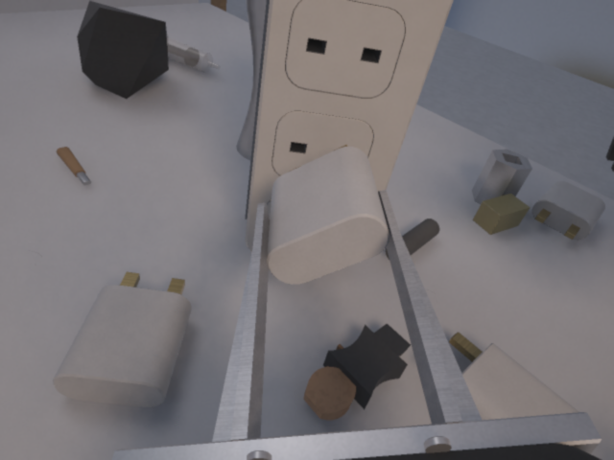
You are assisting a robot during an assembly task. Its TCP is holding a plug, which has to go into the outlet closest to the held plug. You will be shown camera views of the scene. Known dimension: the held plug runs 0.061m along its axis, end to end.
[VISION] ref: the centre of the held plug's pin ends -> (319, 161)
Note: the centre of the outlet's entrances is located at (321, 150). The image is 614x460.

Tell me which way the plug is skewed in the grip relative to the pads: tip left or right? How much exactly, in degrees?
right, 1 deg
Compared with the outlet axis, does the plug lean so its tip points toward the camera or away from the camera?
away
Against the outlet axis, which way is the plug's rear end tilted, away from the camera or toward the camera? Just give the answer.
toward
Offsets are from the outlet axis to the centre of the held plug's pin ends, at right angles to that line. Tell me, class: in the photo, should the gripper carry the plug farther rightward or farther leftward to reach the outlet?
It should carry it farther rightward.
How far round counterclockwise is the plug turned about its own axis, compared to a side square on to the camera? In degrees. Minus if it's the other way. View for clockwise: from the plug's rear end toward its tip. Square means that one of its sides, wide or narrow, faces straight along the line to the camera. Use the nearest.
+22
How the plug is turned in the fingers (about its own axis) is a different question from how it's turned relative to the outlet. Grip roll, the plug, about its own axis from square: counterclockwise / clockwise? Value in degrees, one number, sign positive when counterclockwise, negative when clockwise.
+21
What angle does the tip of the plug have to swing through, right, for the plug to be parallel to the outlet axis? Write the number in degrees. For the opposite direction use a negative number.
-1
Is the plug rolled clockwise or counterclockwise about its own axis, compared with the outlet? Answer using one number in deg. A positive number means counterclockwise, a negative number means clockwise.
+37
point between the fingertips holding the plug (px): (322, 204)
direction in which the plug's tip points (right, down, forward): [-0.02, -0.62, 0.79]
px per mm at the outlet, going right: 2.2
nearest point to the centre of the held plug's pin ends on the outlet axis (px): (323, 163)
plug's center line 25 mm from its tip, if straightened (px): (322, 194)
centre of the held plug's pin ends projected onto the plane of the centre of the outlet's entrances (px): (317, 148)
